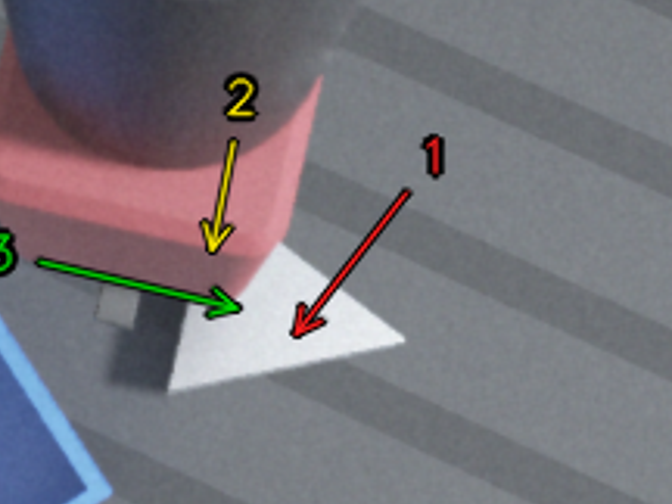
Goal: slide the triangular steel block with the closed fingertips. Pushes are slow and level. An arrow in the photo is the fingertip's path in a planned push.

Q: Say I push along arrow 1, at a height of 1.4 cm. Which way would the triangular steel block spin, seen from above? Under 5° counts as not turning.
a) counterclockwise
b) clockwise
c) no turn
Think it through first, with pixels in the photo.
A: The push goes from (406, 192) to (296, 333).
In the photo, it goes mostly down.
The center of mass is at (258, 312).
The push's line passes right of the center of mass.
Pushing down, right of the center of mass, turns it clockwise.
Answer: b
